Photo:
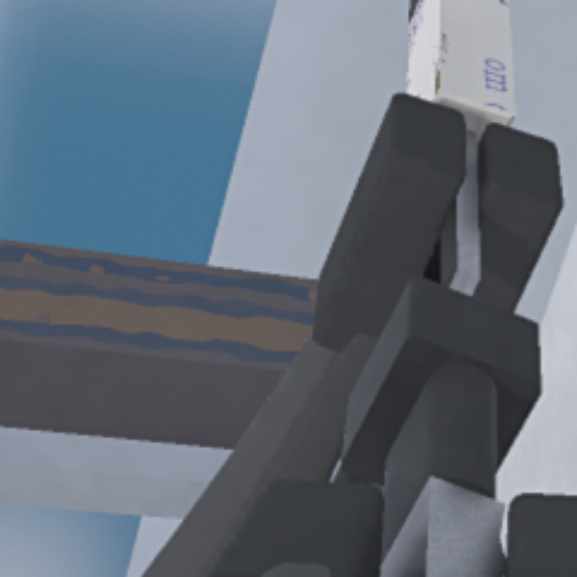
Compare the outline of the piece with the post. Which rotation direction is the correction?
Counterclockwise
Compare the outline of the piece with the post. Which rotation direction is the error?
Clockwise
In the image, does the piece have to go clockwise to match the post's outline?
No.
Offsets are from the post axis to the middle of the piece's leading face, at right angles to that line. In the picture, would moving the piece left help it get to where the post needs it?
No
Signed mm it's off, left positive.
1.7 mm
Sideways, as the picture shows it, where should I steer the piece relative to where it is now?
Further right
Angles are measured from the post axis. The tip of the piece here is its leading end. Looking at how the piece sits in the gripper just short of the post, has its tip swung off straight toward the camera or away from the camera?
Its tip has swung 2° away from the camera.
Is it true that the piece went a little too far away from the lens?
No
